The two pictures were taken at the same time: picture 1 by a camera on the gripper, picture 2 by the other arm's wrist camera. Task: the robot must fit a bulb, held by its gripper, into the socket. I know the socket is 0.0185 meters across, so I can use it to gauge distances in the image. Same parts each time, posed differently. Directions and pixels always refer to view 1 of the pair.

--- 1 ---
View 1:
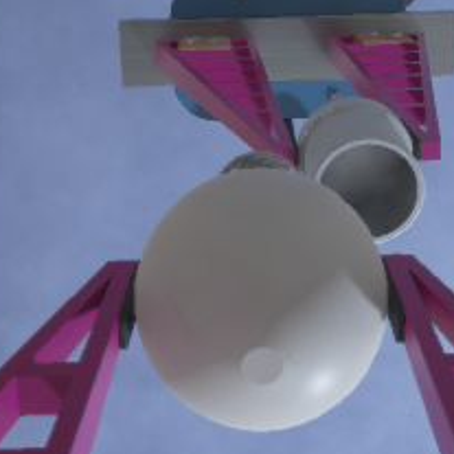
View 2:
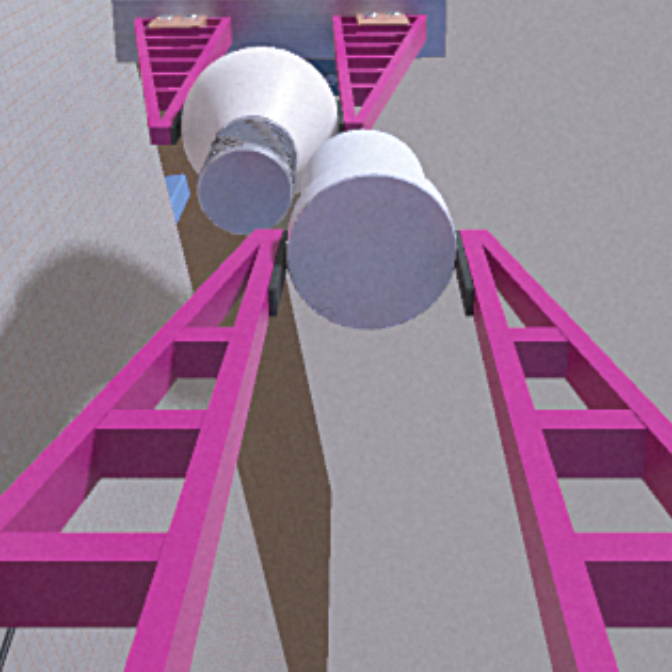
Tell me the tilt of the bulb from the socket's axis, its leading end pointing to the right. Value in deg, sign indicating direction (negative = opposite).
0.0

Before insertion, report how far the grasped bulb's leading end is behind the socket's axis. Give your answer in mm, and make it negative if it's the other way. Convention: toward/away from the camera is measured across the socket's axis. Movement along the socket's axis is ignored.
-4.5

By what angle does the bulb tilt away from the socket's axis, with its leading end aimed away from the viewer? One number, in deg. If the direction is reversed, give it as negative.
0.0

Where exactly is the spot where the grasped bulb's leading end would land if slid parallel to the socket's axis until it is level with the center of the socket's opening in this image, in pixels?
(259, 190)

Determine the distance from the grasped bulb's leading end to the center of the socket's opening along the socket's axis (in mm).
0.9

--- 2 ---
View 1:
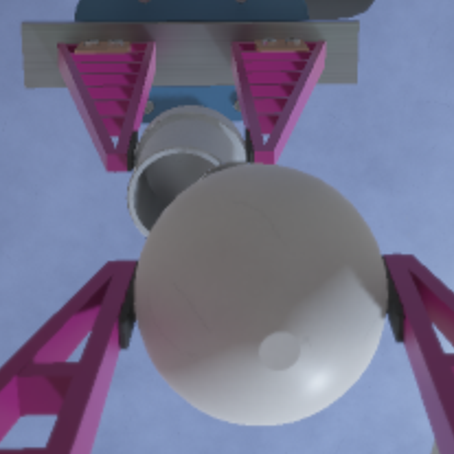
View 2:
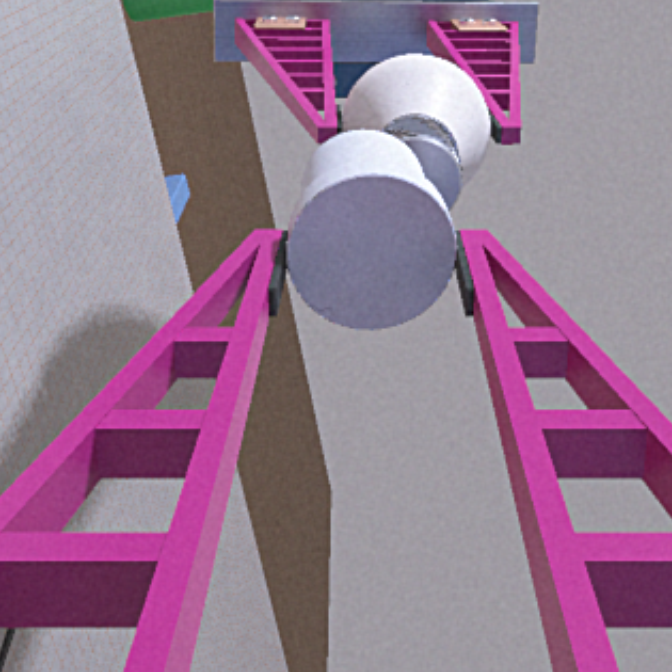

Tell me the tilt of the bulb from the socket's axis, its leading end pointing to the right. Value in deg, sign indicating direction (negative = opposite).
-6.1

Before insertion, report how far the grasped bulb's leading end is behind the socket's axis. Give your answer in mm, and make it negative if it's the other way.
-2.5

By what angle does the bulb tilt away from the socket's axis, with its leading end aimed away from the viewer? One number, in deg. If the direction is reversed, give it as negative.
4.9

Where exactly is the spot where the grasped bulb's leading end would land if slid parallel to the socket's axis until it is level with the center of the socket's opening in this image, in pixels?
(235, 194)

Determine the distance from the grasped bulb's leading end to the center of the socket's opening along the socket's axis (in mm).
4.6

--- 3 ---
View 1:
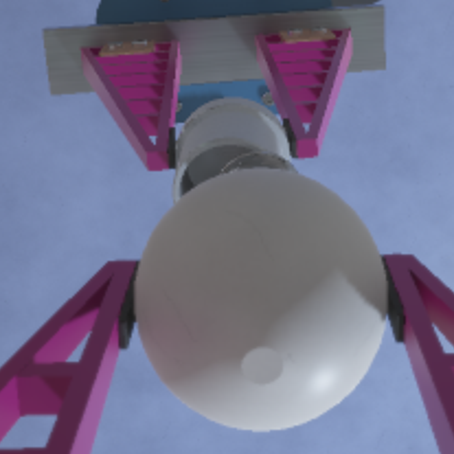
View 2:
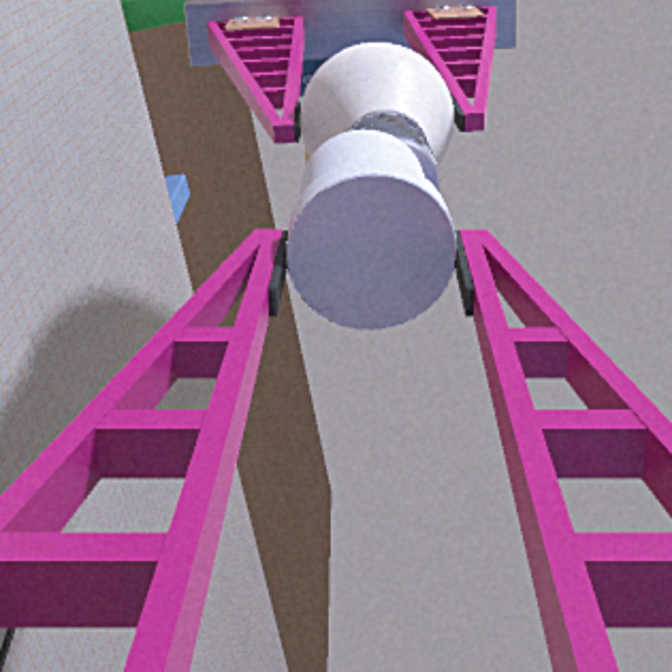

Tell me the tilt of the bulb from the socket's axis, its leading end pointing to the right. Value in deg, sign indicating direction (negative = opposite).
0.0

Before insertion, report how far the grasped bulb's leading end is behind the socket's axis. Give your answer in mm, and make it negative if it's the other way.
-0.5

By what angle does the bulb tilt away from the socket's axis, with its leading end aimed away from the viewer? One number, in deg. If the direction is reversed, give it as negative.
0.0

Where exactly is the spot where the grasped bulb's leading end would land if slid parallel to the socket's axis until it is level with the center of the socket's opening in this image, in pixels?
(259, 191)

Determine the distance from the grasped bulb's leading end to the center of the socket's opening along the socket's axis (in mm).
0.7

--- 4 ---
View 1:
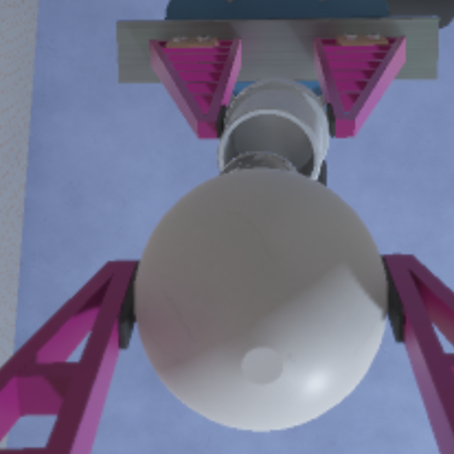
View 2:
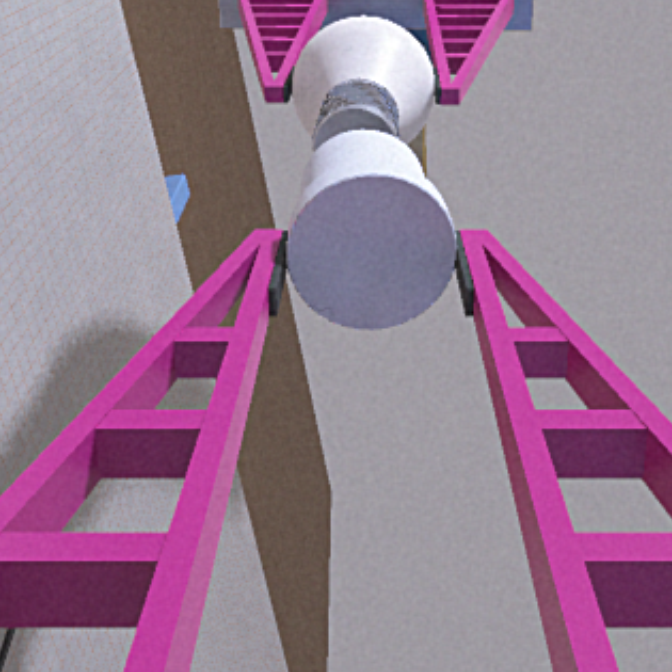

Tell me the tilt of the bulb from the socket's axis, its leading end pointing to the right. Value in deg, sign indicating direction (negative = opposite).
-6.2

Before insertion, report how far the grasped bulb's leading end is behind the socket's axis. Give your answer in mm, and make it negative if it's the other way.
2.0

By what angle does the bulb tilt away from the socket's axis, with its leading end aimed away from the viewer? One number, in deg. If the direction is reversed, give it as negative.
-0.5

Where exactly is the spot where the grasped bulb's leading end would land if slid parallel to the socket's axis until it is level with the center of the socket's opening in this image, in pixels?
(266, 167)

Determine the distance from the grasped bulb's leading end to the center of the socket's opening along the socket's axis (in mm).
15.3

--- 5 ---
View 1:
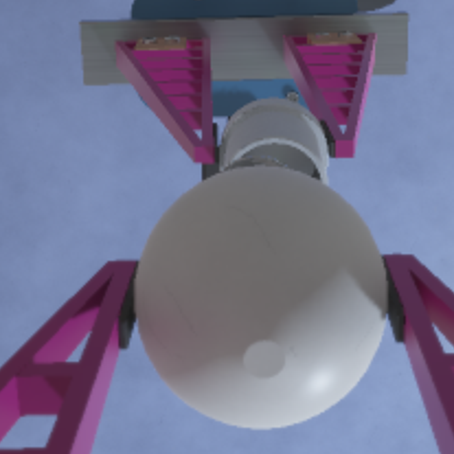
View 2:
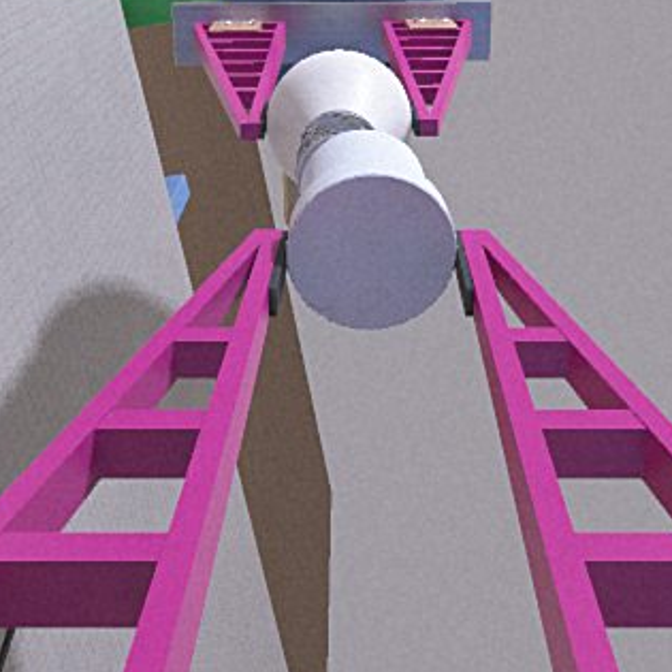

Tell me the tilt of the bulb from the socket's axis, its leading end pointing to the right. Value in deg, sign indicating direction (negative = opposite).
-1.4

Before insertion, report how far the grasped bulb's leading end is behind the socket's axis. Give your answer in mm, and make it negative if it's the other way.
-2.4

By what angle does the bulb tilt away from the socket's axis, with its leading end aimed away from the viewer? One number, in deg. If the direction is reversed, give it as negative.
2.2

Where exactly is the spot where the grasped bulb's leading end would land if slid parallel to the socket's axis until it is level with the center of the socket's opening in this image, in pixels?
(256, 176)

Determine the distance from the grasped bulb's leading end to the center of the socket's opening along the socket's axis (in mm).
10.8
